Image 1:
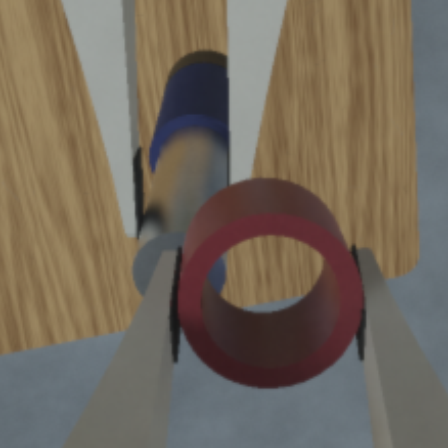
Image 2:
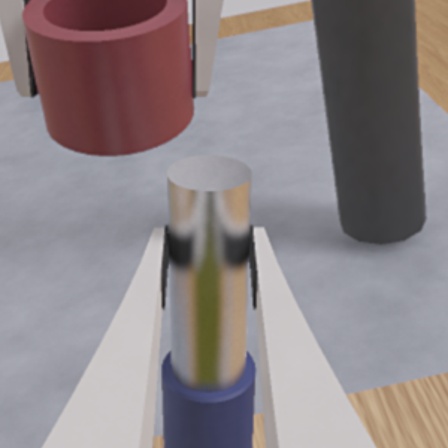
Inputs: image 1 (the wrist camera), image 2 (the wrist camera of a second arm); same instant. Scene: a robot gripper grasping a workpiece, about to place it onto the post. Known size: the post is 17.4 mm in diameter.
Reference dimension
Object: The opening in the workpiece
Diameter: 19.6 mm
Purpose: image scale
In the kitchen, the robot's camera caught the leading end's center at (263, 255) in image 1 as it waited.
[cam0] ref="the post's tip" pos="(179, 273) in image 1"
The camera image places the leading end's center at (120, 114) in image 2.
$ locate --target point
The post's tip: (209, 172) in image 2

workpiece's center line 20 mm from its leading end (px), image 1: (270, 301)
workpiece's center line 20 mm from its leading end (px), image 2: (105, 7)
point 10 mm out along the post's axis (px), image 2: (209, 126)
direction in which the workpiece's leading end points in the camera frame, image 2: [0.04, 0.82, 0.58]
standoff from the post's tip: 17.9 mm
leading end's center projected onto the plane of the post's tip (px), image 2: (125, 204)
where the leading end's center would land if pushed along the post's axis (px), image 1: (263, 203)
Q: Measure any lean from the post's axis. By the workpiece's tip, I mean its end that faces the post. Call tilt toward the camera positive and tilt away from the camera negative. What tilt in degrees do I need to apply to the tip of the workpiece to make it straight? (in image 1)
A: +12.2°
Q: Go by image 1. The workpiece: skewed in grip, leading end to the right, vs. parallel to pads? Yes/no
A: no
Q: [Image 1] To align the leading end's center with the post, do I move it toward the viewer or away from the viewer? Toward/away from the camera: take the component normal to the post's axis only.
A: away
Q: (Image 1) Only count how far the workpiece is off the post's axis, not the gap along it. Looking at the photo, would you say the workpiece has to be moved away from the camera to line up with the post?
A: Yes
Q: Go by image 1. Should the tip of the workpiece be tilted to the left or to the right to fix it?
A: The tip should be tilted to the right.
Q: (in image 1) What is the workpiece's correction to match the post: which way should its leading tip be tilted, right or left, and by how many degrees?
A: Right, 1.5 degrees
